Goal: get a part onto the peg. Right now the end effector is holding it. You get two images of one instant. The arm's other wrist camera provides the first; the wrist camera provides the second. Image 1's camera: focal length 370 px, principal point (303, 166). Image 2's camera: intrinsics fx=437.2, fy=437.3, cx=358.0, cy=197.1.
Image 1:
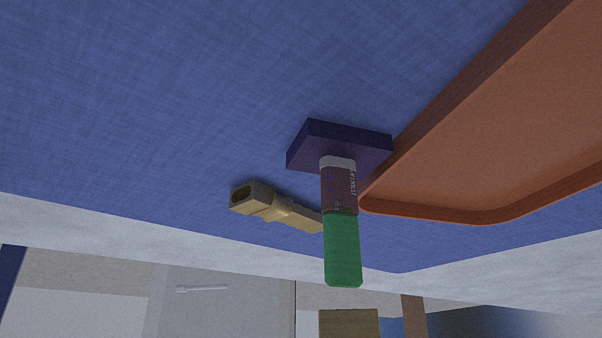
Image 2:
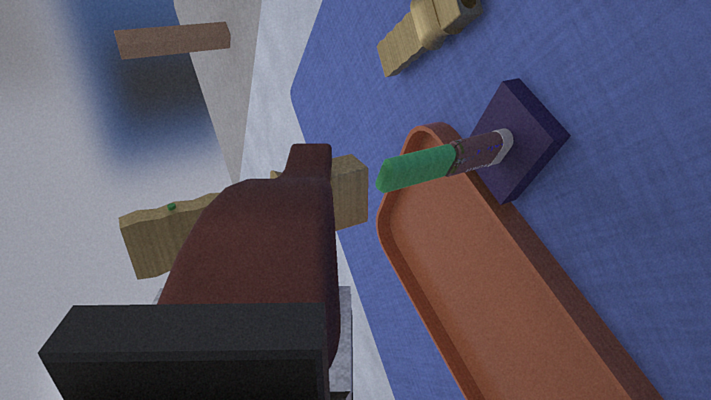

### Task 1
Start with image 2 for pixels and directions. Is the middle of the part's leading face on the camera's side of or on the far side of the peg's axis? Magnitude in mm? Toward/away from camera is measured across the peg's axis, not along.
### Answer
1 mm to the camera's side

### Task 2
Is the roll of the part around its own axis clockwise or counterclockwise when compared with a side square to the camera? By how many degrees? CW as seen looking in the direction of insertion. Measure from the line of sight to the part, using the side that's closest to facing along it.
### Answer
33.0° clockwise

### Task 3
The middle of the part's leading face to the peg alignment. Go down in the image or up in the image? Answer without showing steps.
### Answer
Up

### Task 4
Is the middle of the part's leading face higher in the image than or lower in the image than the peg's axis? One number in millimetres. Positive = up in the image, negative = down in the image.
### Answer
-2

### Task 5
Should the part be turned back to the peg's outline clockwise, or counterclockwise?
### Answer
clockwise

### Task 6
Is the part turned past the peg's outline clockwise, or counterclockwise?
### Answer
counterclockwise

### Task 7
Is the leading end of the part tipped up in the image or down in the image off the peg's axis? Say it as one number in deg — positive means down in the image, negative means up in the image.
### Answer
0.0

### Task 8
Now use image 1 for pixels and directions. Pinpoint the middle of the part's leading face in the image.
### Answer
(347, 311)

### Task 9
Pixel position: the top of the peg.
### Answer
(344, 286)

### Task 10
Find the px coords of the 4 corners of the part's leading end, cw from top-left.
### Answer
(318, 309), (377, 308), (375, 312), (320, 313)

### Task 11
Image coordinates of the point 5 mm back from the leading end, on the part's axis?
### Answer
(348, 325)

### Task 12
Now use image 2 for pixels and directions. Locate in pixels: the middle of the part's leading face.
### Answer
(359, 187)

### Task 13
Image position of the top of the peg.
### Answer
(380, 177)

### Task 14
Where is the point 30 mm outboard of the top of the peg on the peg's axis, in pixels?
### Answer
(304, 197)

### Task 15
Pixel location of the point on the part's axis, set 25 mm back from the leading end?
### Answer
(293, 205)

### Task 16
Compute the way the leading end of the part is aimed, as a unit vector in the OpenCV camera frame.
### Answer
[0.88, -0.24, 0.40]

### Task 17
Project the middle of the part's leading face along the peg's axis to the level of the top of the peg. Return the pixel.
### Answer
(383, 181)

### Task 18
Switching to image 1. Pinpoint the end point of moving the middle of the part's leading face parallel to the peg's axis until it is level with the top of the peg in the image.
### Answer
(346, 285)
